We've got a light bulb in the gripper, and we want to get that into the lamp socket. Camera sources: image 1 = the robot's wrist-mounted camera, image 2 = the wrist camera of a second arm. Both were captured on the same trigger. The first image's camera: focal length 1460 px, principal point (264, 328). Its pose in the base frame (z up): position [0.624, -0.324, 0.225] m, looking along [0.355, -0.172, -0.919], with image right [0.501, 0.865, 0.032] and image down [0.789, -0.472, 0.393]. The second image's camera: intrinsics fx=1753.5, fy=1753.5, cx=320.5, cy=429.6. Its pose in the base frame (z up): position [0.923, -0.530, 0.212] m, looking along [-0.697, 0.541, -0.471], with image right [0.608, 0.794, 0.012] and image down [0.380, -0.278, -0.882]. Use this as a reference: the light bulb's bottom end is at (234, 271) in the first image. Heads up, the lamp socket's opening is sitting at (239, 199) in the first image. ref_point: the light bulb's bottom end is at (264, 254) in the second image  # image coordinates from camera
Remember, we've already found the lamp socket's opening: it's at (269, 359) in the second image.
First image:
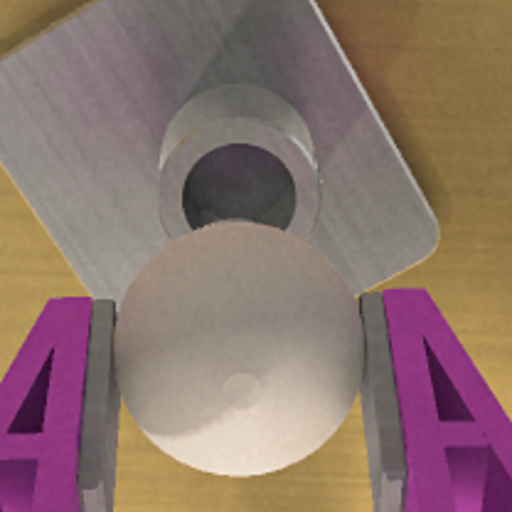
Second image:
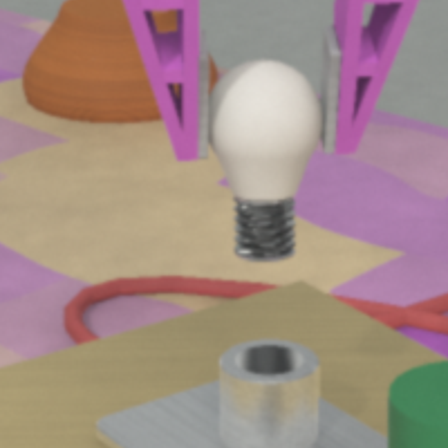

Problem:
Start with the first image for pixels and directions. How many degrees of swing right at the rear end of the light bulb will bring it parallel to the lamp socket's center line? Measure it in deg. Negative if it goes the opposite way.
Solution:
-0.4
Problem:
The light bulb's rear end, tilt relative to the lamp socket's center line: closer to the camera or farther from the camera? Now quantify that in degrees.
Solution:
closer, 5.8 deg
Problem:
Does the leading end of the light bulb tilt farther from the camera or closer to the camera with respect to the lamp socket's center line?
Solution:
farther
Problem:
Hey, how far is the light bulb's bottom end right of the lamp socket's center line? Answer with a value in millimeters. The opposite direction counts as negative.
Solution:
-0.9
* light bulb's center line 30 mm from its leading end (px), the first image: (240, 365)
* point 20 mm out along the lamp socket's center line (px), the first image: (242, 259)
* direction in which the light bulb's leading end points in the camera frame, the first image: [-0.03, -0.30, 0.95]
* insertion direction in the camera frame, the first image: [-0.03, -0.39, 0.92]
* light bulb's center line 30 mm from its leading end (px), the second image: (263, 96)
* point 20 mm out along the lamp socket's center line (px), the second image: (269, 265)
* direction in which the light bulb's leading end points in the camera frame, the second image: [0.00, 0.93, 0.38]
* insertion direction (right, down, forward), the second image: [-0.01, 0.88, 0.47]
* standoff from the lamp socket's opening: 22.5 mm
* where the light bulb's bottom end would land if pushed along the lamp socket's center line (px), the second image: (265, 361)
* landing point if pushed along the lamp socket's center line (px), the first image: (232, 203)
